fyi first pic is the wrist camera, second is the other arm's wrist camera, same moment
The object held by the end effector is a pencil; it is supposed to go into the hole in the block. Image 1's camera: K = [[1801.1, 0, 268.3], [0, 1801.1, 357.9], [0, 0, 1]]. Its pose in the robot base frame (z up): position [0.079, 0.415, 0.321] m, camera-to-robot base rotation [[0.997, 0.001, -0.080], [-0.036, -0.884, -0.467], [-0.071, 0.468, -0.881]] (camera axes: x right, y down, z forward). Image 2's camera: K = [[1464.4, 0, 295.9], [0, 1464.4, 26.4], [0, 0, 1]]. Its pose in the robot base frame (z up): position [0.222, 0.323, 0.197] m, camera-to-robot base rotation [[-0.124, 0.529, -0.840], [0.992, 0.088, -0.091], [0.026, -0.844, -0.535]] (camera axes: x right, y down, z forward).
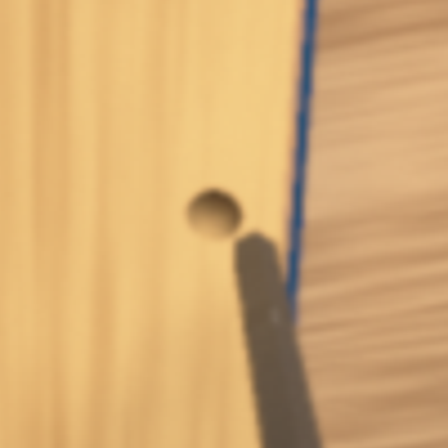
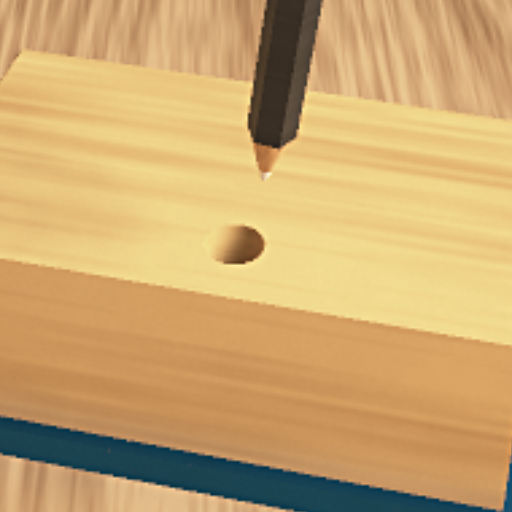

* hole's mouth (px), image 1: (214, 215)
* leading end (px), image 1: (250, 233)
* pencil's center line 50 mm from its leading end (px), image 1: (271, 342)
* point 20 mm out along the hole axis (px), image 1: (202, 265)
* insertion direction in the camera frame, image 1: [0.07, -0.47, 0.88]
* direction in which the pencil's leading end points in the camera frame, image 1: [-0.06, -0.35, 0.93]
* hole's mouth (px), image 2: (234, 244)
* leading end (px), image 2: (263, 178)
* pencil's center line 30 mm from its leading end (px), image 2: (289, 26)
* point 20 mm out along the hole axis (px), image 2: (235, 143)
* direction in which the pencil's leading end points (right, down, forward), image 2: [-0.13, 0.75, 0.65]
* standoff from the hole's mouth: 20 mm
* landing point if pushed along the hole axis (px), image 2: (261, 281)
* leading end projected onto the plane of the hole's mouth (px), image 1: (260, 184)
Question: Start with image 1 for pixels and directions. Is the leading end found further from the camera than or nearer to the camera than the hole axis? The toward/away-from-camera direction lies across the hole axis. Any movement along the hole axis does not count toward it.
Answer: nearer
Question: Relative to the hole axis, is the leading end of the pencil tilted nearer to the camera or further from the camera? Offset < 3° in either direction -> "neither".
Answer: further
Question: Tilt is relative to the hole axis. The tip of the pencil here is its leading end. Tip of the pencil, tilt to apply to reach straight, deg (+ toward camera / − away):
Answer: 9°
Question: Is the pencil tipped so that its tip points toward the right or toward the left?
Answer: Its tip points toward the left.
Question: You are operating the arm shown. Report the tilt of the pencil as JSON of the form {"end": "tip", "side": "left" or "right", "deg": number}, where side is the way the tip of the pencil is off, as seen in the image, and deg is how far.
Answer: {"end": "tip", "side": "left", "deg": 6}
